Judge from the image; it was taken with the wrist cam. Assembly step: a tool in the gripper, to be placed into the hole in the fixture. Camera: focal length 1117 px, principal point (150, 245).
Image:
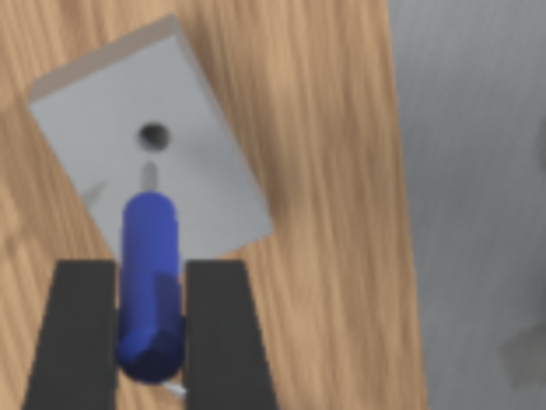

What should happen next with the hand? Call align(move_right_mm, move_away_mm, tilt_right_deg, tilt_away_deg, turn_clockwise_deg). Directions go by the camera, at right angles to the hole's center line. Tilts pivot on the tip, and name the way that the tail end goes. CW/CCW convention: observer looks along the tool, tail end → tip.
align(0.8, 0.0, 0, -1, 0)

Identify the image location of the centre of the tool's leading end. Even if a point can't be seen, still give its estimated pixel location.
(149, 160)

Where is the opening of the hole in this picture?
(153, 139)

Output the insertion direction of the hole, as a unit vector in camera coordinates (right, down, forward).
[0.00, -0.46, 0.89]

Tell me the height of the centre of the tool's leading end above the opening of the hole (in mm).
10.3 mm

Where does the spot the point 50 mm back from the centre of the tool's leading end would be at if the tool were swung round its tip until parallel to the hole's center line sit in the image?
(149, 293)

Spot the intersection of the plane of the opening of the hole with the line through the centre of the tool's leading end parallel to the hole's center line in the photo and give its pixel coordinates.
(149, 139)
